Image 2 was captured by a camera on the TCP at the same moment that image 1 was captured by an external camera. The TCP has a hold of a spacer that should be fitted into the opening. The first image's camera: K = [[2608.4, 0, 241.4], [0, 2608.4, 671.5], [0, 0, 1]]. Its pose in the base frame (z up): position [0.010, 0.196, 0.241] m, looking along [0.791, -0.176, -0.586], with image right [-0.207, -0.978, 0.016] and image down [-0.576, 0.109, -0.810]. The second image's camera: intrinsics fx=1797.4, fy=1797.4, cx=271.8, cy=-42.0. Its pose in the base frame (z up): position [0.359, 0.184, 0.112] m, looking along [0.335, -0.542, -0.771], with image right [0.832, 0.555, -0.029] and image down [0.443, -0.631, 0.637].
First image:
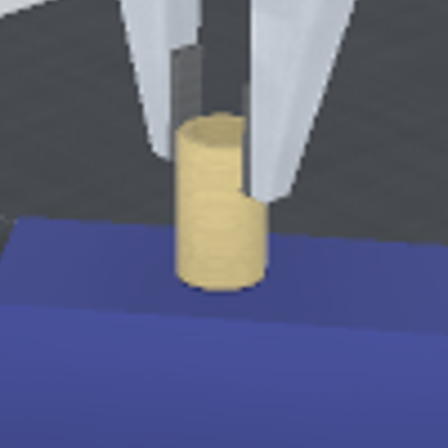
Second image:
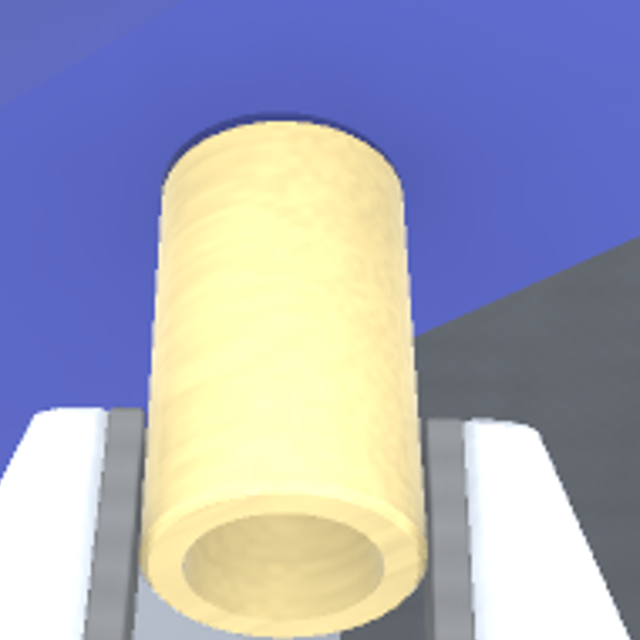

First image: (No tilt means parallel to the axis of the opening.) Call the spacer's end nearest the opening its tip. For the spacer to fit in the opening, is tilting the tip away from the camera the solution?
Yes
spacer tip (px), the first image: (220, 270)
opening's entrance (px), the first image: (221, 272)
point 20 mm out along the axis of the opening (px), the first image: (222, 165)
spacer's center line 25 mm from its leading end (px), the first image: (222, 132)
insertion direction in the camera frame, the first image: [-0.02, 0.81, 0.59]
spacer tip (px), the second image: (282, 205)
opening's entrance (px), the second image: (281, 199)
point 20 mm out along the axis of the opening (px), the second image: (272, 469)
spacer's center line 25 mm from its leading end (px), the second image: (283, 564)
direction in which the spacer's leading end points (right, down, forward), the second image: [0.00, -0.66, 0.75]
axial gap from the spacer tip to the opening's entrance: 0.4 mm
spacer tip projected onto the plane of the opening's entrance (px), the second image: (282, 199)
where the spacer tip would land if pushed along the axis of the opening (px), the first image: (220, 272)
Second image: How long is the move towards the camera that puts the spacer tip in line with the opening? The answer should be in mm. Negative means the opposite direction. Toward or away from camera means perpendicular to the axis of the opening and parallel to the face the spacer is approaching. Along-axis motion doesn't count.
0.0
